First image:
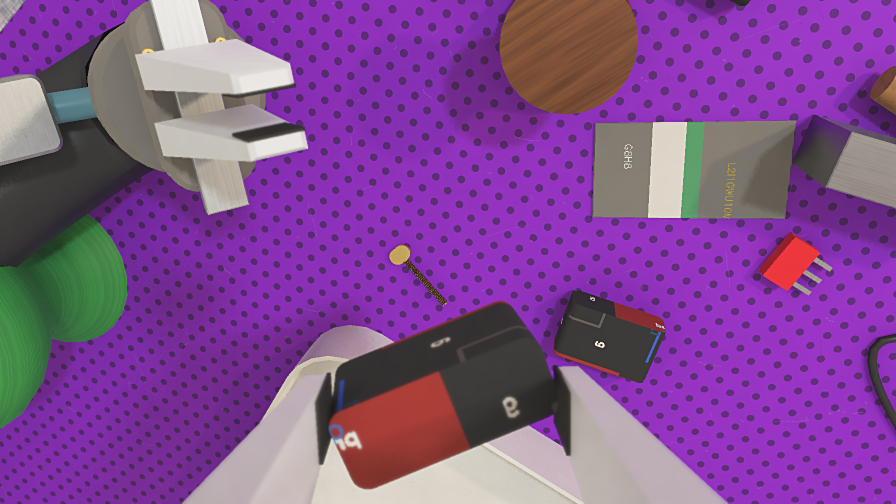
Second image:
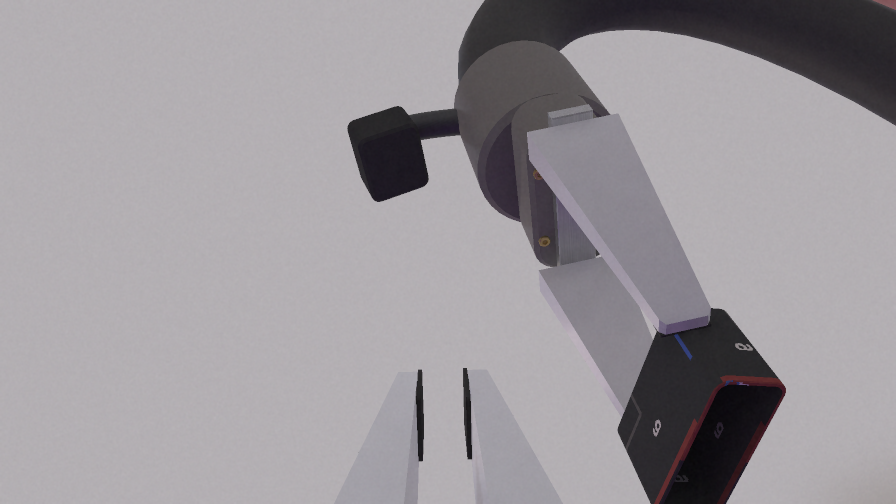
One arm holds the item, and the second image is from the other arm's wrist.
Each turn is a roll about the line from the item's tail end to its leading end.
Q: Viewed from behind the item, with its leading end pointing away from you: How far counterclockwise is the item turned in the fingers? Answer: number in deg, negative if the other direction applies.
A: +19
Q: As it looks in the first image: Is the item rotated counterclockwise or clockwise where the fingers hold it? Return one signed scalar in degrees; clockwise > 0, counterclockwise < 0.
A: -19
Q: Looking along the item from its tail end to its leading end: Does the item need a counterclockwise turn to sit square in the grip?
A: No
